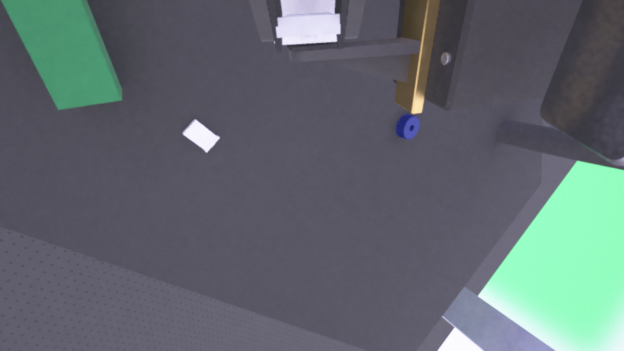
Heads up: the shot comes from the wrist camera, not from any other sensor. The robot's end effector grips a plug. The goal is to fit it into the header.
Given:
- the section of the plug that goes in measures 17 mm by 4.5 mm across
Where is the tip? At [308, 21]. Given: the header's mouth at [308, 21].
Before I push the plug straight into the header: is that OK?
Yes. It's lined up and straight, so push it straight in.
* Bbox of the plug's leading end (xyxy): [284, 12, 331, 29]
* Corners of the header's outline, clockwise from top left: [284, 15], [330, 12], [330, 26], [286, 29]
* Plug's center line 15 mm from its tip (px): [308, 23]
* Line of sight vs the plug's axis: 3°
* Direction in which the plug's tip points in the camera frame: [-0.03, -0.54, 0.84]
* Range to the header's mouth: 12.0 cm
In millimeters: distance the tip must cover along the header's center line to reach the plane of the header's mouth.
Unclear when looking along the axis: roughly 0 to 8 mm. A side view would settle it.
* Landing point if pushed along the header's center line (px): [308, 20]
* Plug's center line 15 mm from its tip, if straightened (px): [308, 23]
